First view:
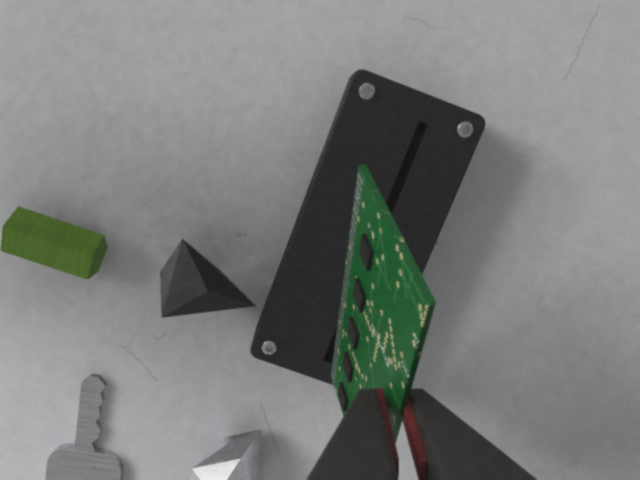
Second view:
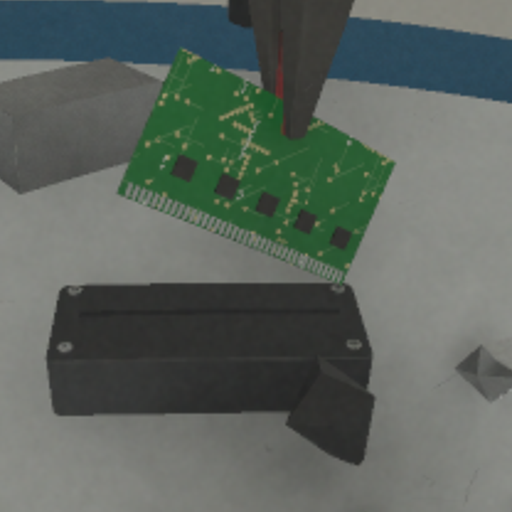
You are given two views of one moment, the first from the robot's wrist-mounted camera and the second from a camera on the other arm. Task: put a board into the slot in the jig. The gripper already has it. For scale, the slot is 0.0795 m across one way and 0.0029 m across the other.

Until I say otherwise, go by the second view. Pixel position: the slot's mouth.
(209, 311)
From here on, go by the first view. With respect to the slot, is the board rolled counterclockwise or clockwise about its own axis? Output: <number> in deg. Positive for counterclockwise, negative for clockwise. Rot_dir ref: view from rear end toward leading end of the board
20.7
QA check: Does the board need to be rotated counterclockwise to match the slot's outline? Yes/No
No
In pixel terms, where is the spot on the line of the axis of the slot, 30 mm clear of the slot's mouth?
(383, 273)
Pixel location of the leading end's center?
(345, 286)
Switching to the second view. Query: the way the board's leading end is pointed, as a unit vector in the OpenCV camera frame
[-0.40, 0.90, 0.20]
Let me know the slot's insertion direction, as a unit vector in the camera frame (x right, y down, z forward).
[-0.06, 0.75, 0.66]
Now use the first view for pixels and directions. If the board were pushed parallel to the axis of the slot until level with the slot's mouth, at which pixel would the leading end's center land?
(341, 260)
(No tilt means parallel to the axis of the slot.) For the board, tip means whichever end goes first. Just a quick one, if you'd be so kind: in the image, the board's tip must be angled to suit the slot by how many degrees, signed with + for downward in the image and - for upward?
+30.2°
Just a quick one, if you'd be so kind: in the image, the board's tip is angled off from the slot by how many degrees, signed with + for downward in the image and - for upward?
-30.2°
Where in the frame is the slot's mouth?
(373, 247)
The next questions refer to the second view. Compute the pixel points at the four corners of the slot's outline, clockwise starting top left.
(81, 311), (336, 309), (337, 314), (80, 316)
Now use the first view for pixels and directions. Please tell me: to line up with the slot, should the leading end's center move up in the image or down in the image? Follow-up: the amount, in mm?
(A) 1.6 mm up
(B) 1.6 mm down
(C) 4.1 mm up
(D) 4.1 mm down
C
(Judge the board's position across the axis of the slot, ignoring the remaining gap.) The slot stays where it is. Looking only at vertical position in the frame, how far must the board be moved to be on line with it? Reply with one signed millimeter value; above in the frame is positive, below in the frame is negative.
+4.1 mm
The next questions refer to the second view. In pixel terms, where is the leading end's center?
(238, 242)
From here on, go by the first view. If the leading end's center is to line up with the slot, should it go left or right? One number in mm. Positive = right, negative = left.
9.7
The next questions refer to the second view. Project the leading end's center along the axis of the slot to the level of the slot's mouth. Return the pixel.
(234, 325)
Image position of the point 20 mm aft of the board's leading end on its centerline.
(266, 176)
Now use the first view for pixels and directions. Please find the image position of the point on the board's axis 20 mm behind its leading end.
(368, 346)
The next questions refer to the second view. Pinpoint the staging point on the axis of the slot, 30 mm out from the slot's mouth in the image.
(211, 224)
